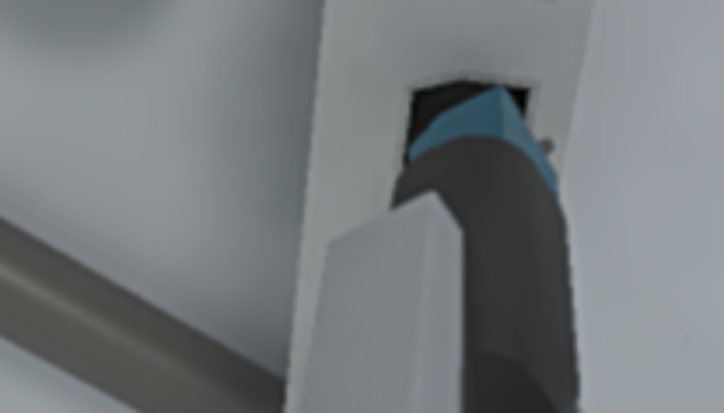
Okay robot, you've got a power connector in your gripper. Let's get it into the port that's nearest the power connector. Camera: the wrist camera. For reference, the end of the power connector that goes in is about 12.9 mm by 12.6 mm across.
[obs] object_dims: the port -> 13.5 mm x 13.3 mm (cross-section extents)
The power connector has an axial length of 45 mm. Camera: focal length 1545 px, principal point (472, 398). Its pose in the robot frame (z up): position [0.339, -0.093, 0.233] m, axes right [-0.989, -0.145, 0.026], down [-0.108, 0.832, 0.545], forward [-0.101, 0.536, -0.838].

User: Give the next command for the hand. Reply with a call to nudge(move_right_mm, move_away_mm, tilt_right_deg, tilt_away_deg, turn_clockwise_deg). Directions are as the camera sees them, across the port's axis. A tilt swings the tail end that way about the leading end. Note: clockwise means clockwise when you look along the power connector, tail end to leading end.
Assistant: nudge(-1.6, 0.8, 2, -7, 38)

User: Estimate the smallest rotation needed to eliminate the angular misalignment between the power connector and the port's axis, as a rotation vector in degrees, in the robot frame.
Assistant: [8, 0, 0]

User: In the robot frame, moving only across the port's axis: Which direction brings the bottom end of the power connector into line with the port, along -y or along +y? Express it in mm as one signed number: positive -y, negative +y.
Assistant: -1.1

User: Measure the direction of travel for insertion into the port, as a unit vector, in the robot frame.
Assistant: [0.00, 0.00, -1.00]

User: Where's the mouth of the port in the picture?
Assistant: (464, 135)

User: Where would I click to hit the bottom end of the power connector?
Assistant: (479, 153)

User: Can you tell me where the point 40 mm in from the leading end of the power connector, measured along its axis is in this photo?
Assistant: (481, 386)

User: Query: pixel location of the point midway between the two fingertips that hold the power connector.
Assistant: (472, 345)

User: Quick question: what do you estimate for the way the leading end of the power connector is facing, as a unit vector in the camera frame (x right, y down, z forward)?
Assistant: [0.00, -0.65, 0.76]

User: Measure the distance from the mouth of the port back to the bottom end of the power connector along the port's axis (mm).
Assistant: 6.9 mm

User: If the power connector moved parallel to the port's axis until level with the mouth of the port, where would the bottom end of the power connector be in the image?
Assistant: (477, 128)
